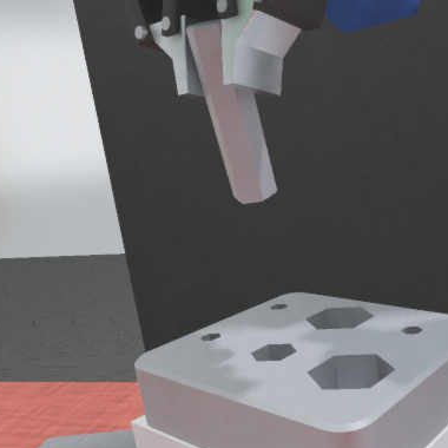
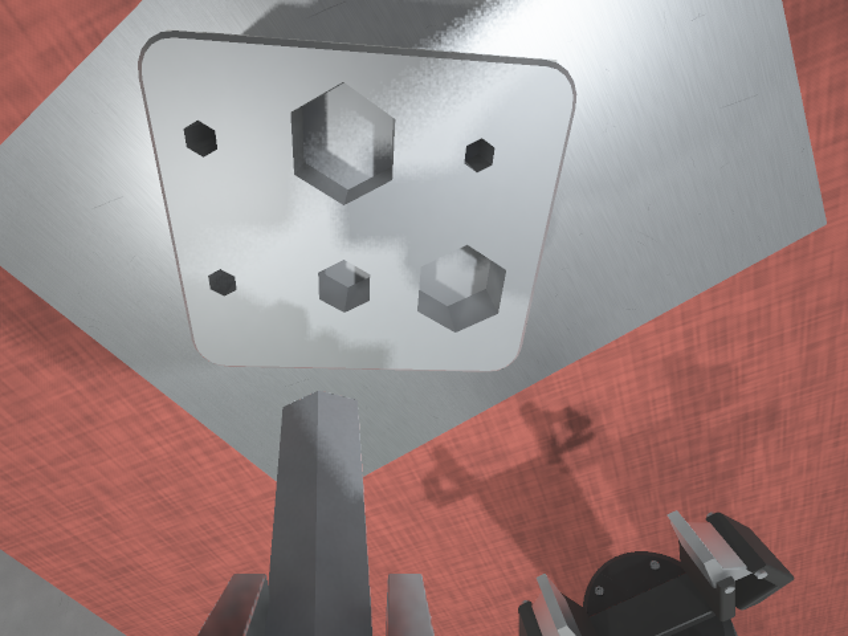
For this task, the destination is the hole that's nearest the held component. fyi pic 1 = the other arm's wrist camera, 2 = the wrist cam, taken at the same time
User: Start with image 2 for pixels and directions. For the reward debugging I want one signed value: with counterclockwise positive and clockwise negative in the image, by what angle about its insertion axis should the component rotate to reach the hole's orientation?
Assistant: -3°
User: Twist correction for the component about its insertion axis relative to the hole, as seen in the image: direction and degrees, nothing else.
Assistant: clockwise 3°
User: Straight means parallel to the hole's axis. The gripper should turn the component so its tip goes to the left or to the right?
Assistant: So the tip goes to the right.
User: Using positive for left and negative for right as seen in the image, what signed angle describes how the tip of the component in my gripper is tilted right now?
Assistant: 8°
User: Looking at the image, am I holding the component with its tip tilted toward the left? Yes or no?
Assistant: Yes
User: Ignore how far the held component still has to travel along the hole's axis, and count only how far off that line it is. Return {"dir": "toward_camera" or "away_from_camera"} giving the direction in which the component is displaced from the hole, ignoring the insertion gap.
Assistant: {"dir": "toward_camera"}
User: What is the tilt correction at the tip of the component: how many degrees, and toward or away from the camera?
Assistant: 14° away from the camera
